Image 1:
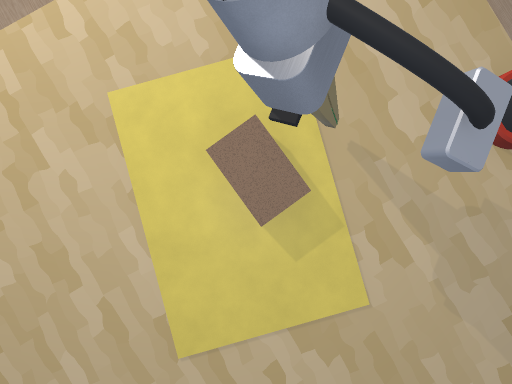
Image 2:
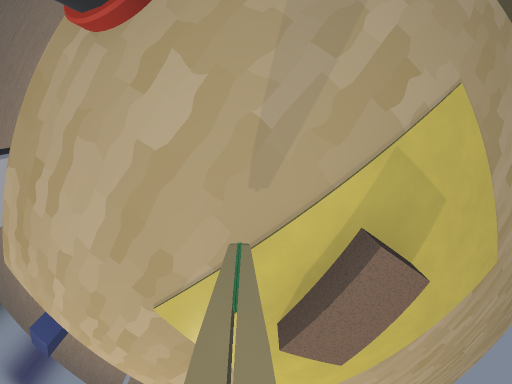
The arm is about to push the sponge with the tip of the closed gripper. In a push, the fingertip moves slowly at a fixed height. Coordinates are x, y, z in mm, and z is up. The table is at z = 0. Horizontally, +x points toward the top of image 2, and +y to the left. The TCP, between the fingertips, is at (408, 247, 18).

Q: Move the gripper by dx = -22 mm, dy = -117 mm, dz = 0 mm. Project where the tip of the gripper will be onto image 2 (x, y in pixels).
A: (407, 266)

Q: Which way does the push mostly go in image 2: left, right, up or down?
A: right

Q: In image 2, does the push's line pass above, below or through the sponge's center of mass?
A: Above it

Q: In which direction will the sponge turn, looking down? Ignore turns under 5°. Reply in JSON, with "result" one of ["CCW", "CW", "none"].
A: {"result": "CW"}
